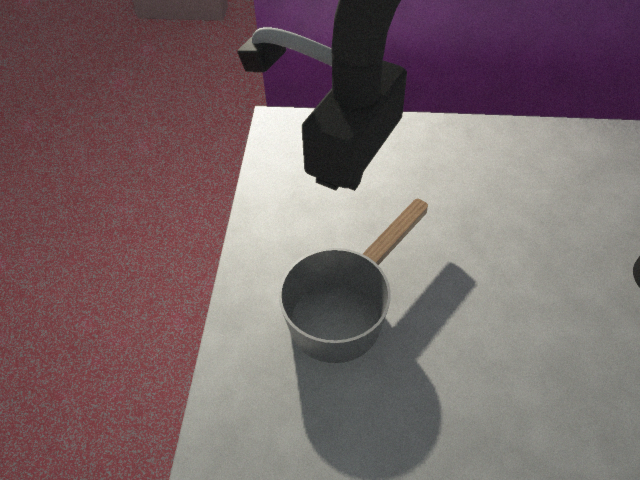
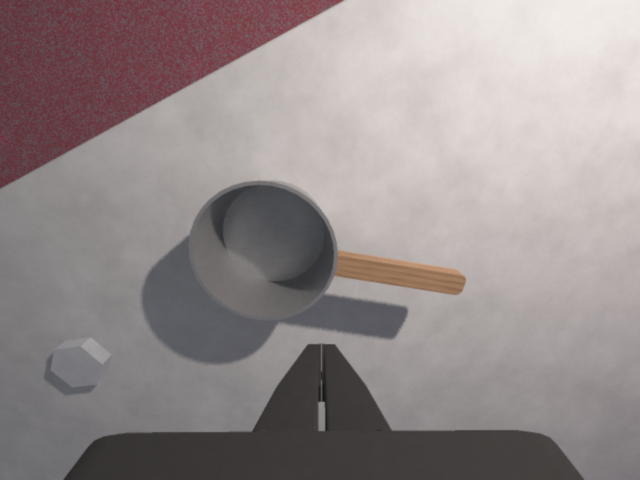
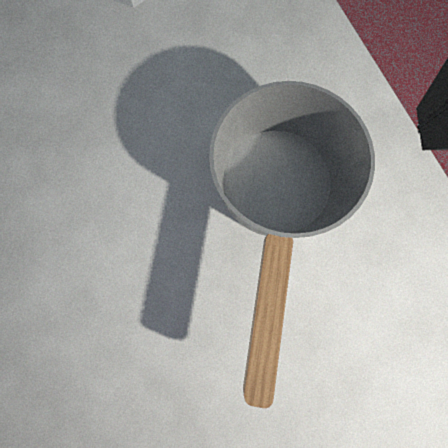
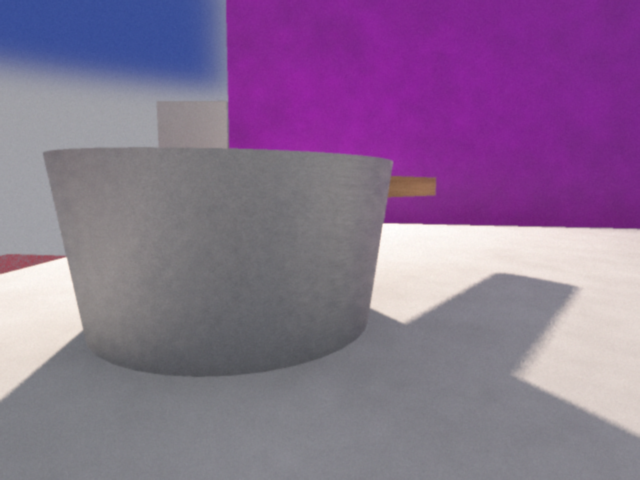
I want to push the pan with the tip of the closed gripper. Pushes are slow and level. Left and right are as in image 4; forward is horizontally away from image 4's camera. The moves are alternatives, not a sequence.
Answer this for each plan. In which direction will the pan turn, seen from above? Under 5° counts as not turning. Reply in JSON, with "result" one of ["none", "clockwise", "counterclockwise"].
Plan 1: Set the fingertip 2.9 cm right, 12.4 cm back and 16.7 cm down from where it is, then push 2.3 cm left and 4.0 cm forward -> {"result": "none"}
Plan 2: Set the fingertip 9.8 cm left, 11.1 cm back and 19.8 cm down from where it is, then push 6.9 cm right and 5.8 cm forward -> {"result": "none"}
